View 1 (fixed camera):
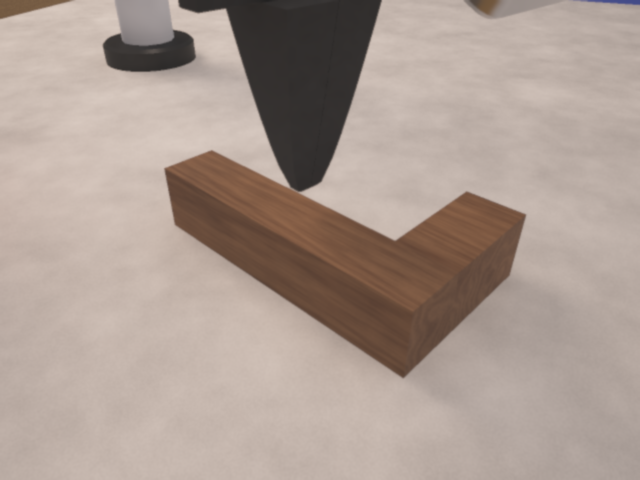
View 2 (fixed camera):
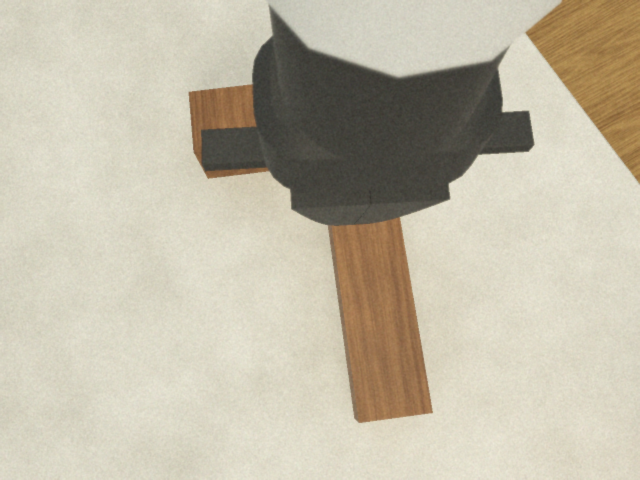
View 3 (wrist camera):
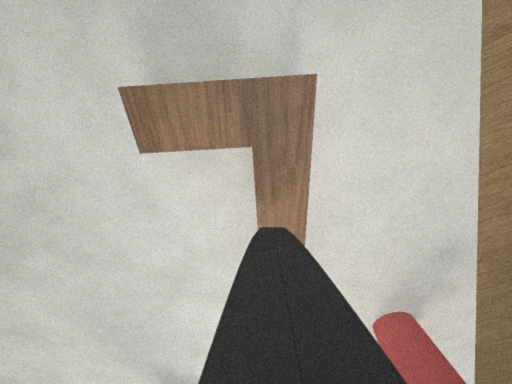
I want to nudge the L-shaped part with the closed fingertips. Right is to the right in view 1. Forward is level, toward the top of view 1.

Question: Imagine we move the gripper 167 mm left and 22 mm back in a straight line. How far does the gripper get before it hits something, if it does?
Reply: All the way
